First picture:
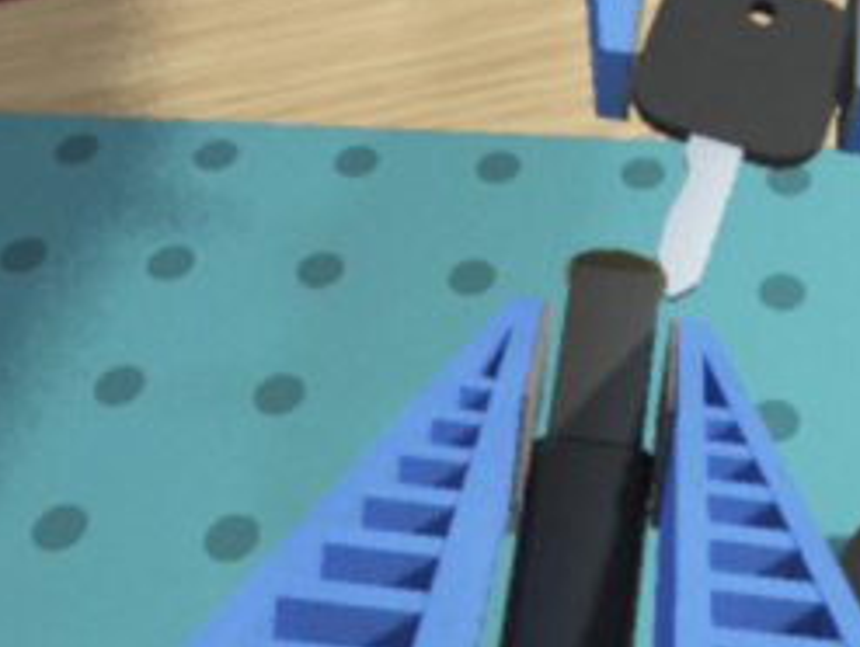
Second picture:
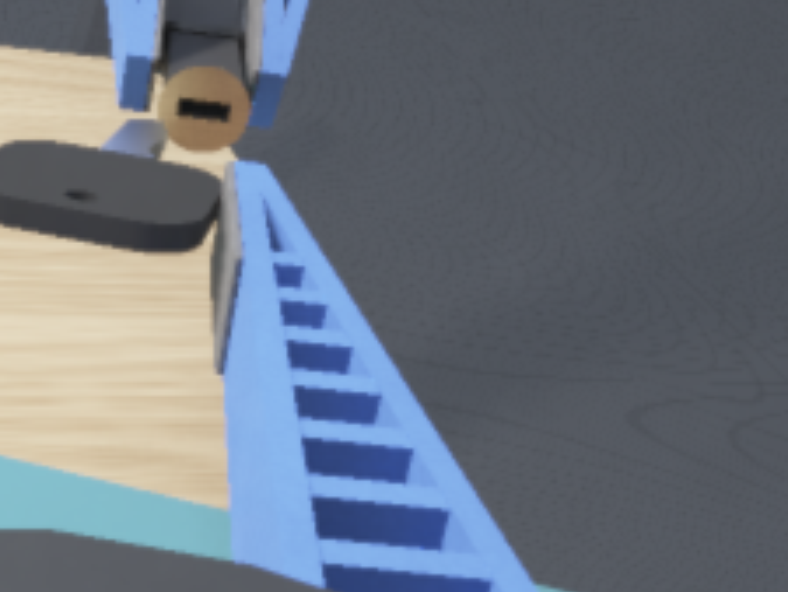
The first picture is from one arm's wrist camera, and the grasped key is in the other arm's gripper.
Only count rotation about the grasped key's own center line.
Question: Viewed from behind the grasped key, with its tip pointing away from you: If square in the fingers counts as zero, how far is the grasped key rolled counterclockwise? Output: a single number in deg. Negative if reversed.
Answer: -1
